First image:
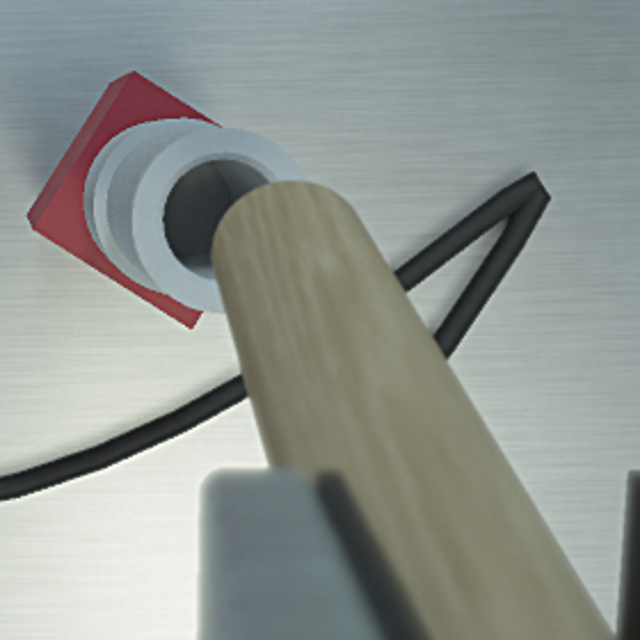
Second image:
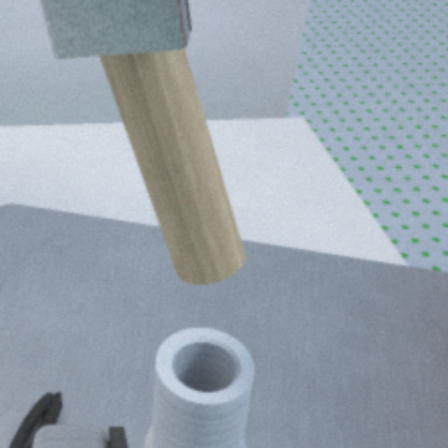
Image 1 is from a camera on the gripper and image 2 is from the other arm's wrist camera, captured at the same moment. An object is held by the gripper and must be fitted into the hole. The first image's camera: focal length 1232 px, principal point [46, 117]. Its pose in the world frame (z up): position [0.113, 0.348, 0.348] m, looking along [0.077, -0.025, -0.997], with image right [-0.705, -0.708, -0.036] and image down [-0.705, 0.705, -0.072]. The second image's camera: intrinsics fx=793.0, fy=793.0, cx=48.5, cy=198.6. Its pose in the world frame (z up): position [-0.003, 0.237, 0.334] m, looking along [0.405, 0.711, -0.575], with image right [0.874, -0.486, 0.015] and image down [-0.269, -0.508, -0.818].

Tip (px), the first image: [289, 252]
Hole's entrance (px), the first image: [224, 220]
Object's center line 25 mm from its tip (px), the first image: [342, 376]
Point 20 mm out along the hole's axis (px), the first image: [257, 231]
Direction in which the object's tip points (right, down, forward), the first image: [0.01, -0.30, 0.95]
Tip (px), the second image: [210, 261]
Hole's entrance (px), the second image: [204, 364]
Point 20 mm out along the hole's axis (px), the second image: [210, 308]
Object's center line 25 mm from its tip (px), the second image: [179, 168]
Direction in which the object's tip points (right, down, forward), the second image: [0.35, 0.81, 0.47]
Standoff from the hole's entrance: 34.8 mm
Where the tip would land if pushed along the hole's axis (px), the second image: [200, 363]
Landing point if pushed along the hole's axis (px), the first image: [224, 229]
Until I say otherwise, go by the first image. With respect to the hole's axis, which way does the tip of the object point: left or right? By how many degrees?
3.0 degrees right
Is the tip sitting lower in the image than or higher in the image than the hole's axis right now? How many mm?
1.1 mm lower
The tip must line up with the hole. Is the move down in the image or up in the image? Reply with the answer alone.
Up
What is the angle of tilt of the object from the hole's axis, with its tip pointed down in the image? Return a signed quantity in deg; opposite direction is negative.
-18.8
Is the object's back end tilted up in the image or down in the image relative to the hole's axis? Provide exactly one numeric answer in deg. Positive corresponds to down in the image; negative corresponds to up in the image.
18.8
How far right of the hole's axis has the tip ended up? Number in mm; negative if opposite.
0.0
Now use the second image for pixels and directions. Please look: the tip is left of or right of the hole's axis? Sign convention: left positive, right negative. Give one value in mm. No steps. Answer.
1.1
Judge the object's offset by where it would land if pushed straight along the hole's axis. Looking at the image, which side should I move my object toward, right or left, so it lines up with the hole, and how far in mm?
Right, 1.1 mm
